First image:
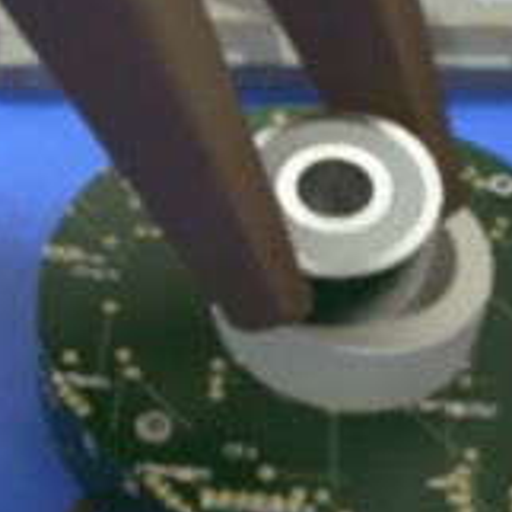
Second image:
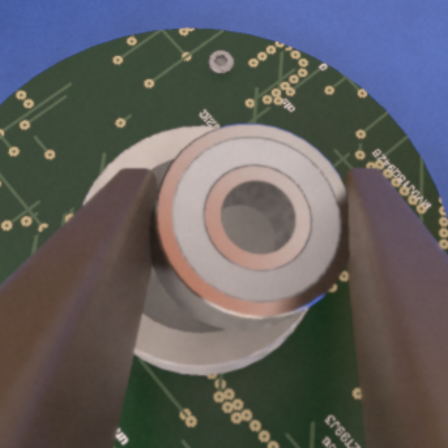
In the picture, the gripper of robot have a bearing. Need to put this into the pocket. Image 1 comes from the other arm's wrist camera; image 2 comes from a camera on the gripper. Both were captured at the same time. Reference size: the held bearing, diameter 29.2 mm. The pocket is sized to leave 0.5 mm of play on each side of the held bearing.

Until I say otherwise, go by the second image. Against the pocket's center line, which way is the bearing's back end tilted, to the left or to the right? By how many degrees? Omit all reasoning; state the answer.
right, 10°
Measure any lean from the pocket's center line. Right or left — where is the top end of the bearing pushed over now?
It is pushed over to the right.
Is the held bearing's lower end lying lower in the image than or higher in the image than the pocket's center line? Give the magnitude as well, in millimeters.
lower, 0.6 mm
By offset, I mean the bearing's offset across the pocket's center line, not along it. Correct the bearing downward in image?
No
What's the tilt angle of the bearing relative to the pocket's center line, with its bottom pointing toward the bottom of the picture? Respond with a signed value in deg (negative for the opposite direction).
0
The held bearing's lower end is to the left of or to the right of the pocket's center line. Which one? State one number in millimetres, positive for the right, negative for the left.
6.2
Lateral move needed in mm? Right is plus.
-6.2 mm
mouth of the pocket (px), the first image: (358, 245)
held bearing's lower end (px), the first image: (332, 242)
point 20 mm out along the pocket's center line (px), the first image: (381, 140)
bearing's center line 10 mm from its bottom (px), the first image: (334, 196)
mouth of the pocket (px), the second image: (202, 240)
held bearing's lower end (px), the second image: (241, 238)
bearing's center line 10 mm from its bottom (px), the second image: (255, 220)
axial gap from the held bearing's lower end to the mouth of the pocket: 4.2 mm
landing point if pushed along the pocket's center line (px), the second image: (240, 245)
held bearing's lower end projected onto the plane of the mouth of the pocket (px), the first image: (327, 263)
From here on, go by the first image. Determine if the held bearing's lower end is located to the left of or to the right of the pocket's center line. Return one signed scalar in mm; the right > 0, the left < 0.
-3.8
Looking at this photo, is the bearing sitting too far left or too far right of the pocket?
It's sitting too far left.
